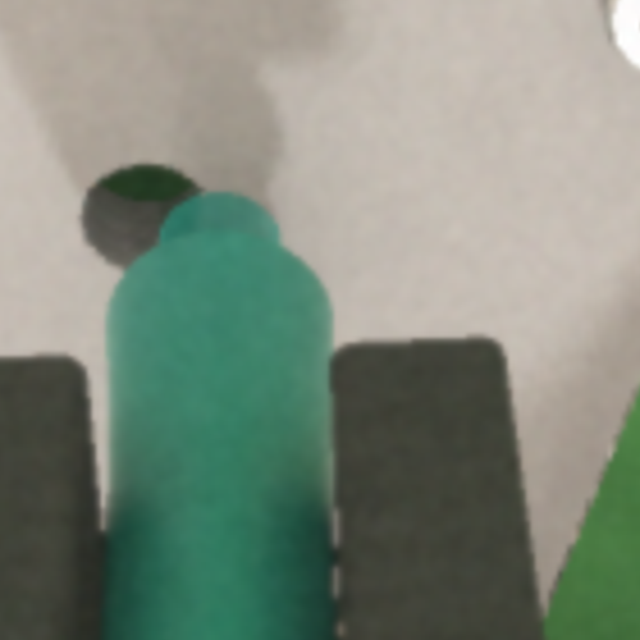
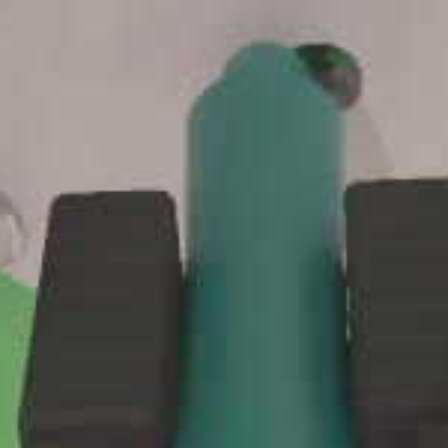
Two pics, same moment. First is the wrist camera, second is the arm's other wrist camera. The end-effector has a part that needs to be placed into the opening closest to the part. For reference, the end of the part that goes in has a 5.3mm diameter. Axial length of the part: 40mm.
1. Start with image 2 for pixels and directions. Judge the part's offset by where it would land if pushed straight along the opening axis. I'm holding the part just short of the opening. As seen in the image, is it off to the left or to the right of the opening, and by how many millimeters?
To the left, 3.1 mm

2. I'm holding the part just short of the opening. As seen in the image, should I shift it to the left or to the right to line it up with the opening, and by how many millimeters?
To the right, 3.1 mm

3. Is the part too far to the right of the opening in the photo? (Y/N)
N

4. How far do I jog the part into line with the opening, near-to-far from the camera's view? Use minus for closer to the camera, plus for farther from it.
+0.7 mm
